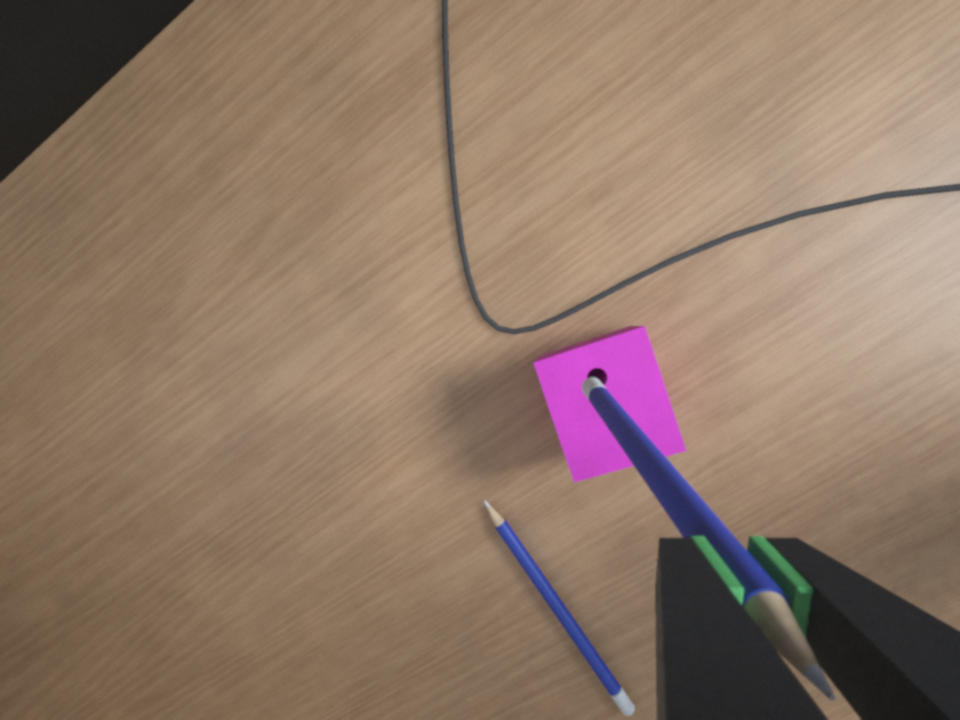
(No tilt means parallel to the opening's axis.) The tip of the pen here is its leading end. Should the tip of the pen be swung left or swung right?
It should be swung right.
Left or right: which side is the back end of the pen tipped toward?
Right
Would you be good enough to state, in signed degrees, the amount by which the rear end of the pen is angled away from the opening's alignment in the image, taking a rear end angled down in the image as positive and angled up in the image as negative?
+8.4°
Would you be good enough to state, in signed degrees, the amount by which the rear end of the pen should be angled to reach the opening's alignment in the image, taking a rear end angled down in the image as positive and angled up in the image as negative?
-8.4°
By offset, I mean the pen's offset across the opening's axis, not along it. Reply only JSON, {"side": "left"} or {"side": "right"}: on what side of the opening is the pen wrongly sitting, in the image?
{"side": "left"}
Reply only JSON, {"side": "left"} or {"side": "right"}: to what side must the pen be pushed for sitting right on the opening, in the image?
{"side": "right"}
